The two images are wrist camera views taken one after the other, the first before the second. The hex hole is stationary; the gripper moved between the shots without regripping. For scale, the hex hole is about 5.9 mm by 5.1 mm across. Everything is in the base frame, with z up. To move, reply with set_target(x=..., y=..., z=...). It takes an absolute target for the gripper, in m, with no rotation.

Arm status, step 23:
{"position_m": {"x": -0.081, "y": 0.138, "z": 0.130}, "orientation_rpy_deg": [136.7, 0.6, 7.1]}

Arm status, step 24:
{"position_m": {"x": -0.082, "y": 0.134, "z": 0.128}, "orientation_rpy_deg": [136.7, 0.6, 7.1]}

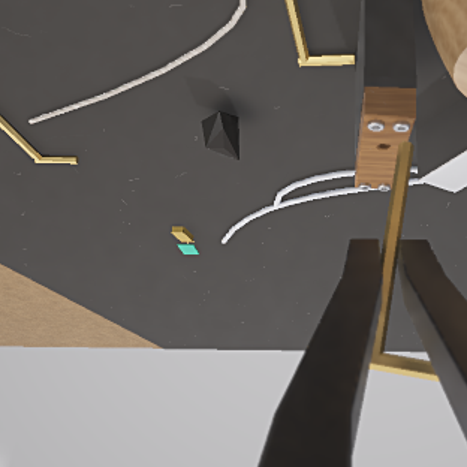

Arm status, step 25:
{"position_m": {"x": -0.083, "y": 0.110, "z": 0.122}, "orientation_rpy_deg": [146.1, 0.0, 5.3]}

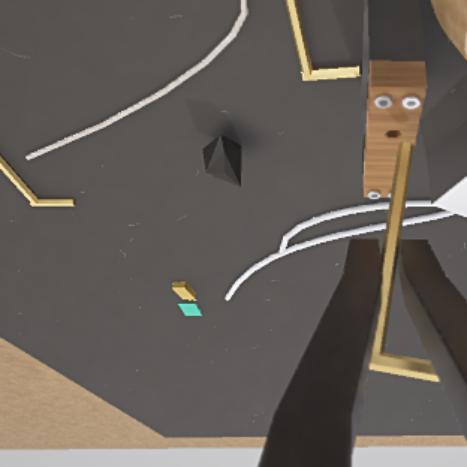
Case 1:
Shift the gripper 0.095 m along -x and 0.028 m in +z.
set_target(x=-0.178, y=0.110, z=0.150)
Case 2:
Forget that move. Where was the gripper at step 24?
{"x": -0.082, "y": 0.134, "z": 0.128}
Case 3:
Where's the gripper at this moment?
{"x": -0.083, "y": 0.110, "z": 0.122}
